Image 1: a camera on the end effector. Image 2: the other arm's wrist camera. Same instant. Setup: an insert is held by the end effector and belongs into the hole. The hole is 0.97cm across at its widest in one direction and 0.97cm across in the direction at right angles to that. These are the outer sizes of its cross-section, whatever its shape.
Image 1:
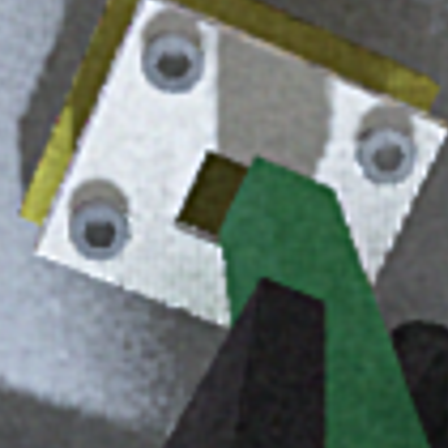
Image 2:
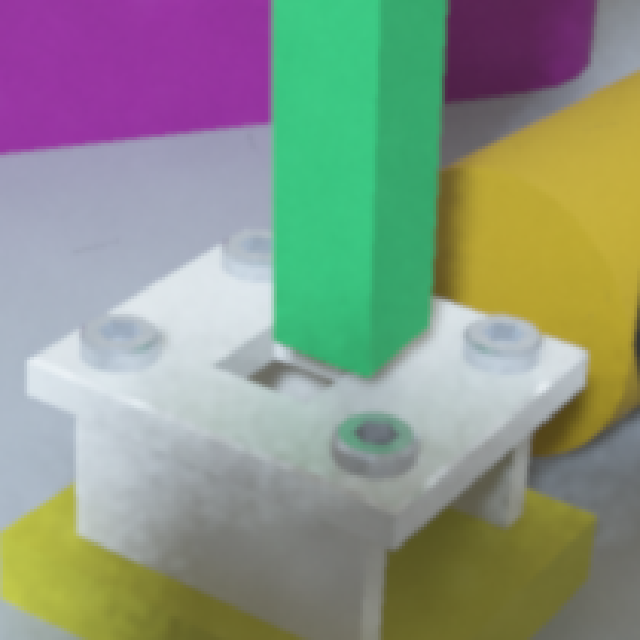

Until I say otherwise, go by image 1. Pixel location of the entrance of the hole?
(229, 205)

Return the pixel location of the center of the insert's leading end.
(276, 207)

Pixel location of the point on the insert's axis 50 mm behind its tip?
(328, 426)

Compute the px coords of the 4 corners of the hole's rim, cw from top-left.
(207, 149), (287, 182), (251, 259), (171, 227)

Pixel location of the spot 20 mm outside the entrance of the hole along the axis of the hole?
(245, 262)

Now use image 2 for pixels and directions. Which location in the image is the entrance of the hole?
(291, 361)

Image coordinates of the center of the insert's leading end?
(351, 339)

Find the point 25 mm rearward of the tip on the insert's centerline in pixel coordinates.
(358, 65)

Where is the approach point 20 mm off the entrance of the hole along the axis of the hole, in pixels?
(301, 143)

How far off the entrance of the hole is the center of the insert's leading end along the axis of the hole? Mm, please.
2.6 mm

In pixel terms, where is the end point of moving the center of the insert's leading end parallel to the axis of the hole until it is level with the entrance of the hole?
(349, 366)

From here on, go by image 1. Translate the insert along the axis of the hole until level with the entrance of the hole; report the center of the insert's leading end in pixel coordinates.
(274, 201)

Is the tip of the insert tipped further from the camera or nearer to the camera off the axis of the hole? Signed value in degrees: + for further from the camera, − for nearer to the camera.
-3

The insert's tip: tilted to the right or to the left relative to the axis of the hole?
Right

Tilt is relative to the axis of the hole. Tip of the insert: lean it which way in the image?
Left

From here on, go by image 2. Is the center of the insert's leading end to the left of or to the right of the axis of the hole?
Right

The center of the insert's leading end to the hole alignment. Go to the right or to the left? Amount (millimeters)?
Left, 4.9 mm
